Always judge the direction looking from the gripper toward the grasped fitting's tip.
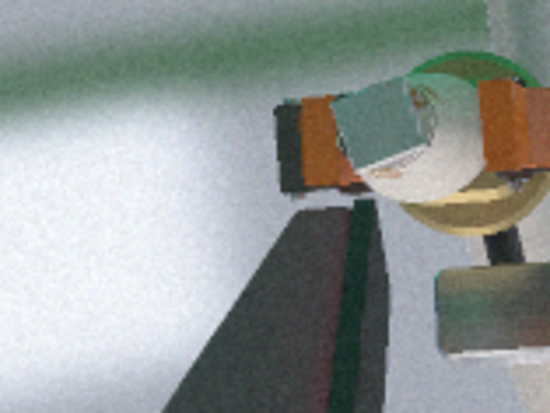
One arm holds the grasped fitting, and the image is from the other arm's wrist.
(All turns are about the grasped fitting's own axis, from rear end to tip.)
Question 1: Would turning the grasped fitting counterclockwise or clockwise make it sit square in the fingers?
counterclockwise
